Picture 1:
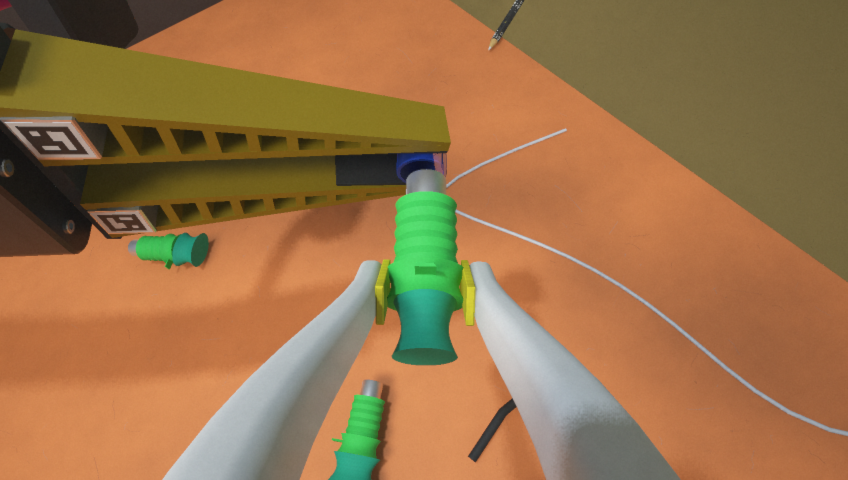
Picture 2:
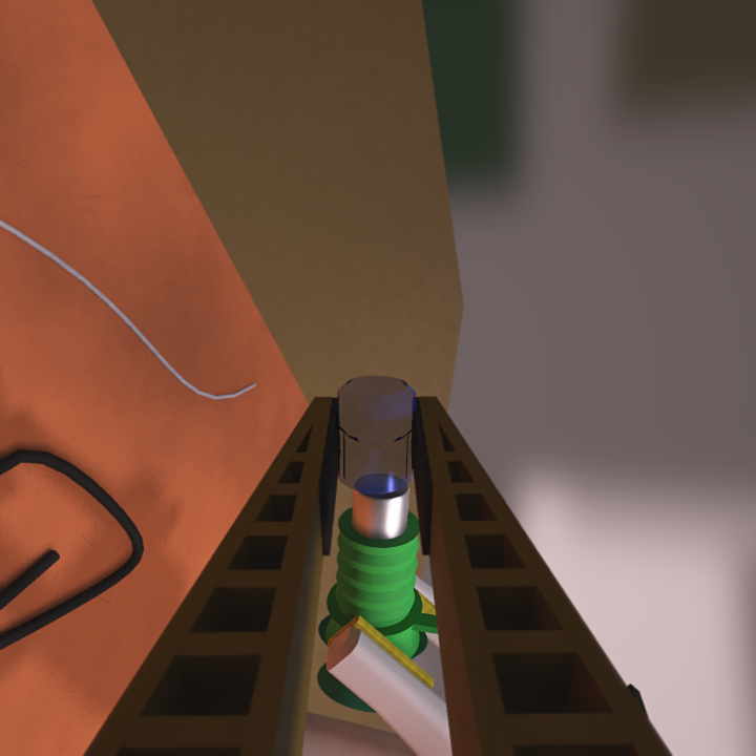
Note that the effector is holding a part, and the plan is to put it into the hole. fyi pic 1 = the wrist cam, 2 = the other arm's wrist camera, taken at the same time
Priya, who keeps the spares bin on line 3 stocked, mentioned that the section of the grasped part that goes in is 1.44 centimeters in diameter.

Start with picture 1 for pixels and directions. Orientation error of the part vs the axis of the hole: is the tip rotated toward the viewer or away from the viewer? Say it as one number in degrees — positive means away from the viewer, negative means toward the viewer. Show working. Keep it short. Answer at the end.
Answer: Tip at (426, 179)
50 mm back along its center line: (425, 315)
If it were straight, that would be at (426, 313)
The difference has a component of 1.5 px away from the viewer
At about 0.92 px/mm, that's 1.5 / 0.92 = 1.6 mm
Its tail end leans asin(1.6 / 50) = 2° that way, so its tip points toward the viewer
So: -2
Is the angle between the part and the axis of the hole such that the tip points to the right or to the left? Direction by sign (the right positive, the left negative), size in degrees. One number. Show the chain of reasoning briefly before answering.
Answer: Tip at (426, 179)
50 mm back along its center line: (425, 315)
If it were straight, that would be at (426, 313)
The difference has a component of 1.9 px to the left
At about 3.17 px/mm, that's 1.9 / 3.17 = 0.6 mm
Its tail end leans asin(0.6 / 50) = 1° that way, so its tip points to the right
So: 1
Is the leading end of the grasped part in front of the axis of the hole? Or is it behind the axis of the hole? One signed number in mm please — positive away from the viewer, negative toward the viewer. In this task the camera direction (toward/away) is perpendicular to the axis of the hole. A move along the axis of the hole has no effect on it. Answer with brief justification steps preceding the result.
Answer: Picture 1: tip at (426, 179), hole at (421, 173)
Picture 2: tip at (381, 485), hole at (375, 475)
Let g be the gap along the axis, d the offset away from picture 1's camera, and s the offset to the right in picture 1
s ≈ 1.7 mm
In picture 1 it looks 2.2 mm out along the axis: 0.83 g + 0.56 d = 2.2
In picture 2 it looks 1.7 mm across the axis (right is positive): -0.99 d + 0.15 s = 1.7
Solving: g = 3.6 mm, d = -1.5 mm
So: -1.5
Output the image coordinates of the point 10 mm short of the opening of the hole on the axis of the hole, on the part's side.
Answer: (421, 196)
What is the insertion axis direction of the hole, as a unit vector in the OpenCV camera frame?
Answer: [0.00, -0.90, 0.43]
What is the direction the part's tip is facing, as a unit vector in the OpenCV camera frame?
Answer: [0.01, -0.91, 0.40]
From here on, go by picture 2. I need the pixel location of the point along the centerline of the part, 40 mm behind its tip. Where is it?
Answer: (373, 615)
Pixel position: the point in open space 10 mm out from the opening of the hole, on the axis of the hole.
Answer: (374, 510)
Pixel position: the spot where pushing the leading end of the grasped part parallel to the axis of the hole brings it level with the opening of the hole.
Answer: (381, 473)
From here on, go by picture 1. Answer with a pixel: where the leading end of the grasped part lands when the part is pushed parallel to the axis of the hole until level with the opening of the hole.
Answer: (426, 171)
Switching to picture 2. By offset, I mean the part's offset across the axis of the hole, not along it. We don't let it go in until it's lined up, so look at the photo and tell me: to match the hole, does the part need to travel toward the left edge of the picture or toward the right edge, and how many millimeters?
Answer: Toward the left edge, 1.6 mm
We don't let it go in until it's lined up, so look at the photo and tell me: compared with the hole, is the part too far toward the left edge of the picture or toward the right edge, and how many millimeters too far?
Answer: Toward the right edge, 1.6 mm
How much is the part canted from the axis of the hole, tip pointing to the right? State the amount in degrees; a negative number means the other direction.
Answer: 2
